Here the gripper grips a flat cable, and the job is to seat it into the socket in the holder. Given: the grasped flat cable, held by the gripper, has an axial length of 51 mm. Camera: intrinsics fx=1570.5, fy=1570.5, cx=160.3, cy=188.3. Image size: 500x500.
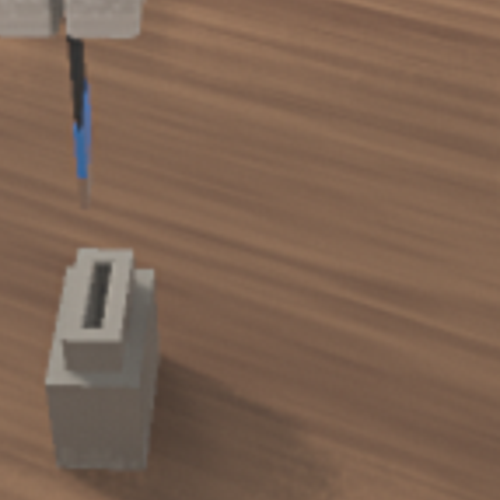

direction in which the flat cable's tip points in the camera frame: [0.04, 0.78, 0.62]
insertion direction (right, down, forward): [0.05, 0.76, 0.65]
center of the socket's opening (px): [98, 293]
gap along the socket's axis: 16 mm
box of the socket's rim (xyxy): [83, 262, 112, 326]
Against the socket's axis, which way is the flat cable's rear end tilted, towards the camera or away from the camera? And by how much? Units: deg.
away, 2°
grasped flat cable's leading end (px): [87, 181]
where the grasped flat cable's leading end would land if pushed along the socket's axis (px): [98, 291]
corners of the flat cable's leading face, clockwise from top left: [85, 155], [94, 155], [89, 208], [80, 209]
